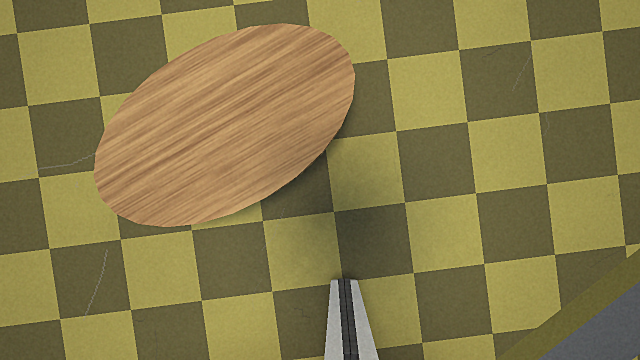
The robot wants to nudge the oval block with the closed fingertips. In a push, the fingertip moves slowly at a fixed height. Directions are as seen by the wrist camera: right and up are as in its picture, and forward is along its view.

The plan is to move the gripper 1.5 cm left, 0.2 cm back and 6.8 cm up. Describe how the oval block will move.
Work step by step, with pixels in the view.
The push goes from (343, 286) to (307, 121).
In the view, it goes mostly up.
The center of mass is at (230, 129).
The push's line passes right of the center of mass.
Pushing up, right of the center of mass, turns it counterclockwise.
Answer: It slides, and turns counterclockwise by about 20° (seen from above).

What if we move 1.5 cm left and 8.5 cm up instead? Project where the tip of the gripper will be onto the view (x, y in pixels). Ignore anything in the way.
(307, 79)

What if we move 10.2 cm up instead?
(343, 38)
